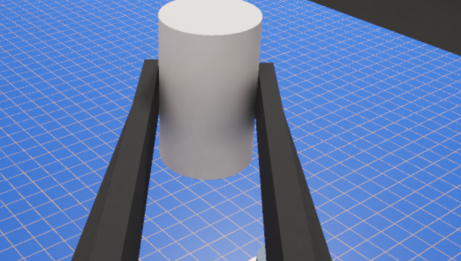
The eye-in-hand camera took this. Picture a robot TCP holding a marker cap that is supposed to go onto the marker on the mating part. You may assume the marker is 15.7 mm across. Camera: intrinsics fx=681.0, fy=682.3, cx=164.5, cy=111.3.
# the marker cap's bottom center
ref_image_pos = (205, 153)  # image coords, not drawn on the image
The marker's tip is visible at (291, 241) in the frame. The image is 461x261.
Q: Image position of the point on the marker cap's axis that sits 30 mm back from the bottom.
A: (210, 16)
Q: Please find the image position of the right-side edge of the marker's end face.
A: (301, 243)
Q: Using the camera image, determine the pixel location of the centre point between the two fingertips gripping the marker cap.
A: (208, 74)
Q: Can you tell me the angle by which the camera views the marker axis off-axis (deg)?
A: 51°
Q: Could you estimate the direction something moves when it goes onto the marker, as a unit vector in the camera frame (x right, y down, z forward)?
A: [-0.01, 0.88, 0.48]
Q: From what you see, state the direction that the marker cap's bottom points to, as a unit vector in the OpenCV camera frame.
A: [0.00, 0.87, 0.50]
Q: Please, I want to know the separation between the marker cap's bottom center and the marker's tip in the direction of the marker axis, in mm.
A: 21.8 mm
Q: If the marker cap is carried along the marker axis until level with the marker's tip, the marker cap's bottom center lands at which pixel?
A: (202, 237)
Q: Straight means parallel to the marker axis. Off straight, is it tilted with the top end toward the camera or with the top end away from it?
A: Top toward
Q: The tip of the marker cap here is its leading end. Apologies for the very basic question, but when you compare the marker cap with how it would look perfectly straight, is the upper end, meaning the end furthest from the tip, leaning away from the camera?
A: No
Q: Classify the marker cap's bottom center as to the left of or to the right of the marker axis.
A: left
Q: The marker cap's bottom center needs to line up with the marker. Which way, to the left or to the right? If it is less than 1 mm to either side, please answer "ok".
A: right
